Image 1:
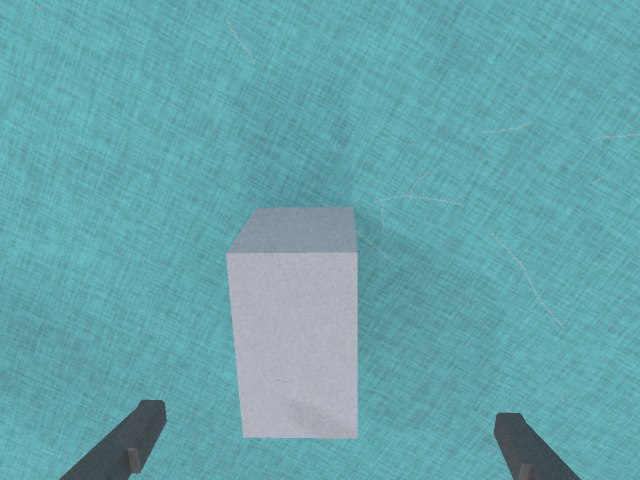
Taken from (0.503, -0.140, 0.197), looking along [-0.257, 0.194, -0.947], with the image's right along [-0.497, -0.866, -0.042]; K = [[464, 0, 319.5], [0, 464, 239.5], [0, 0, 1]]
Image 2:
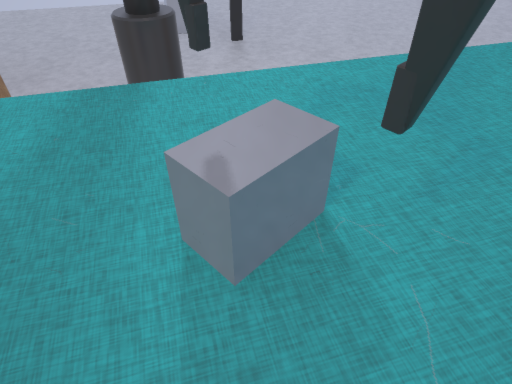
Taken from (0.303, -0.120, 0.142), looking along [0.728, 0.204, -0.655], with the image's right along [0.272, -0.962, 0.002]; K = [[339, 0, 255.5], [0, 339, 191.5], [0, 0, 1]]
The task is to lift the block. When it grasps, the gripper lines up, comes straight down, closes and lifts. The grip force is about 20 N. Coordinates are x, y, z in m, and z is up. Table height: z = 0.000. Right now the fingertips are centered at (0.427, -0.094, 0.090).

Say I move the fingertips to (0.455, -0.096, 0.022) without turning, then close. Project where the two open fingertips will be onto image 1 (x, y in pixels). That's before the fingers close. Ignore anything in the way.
(190, 246) and (418, 252)

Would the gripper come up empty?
No.

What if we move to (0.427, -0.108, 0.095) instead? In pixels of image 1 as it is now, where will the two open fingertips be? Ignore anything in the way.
(201, 403) and (551, 416)

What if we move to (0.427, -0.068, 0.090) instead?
(95, 445) and (409, 457)
